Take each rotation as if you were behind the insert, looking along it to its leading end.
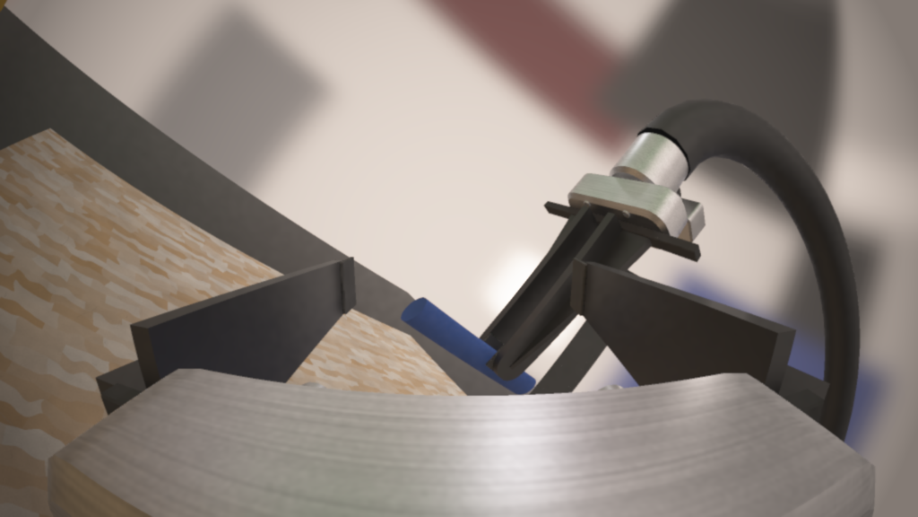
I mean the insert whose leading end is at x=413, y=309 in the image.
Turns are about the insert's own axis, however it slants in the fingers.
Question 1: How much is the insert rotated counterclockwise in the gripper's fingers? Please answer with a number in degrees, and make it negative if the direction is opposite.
29.7
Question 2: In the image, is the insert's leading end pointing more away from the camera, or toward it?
toward
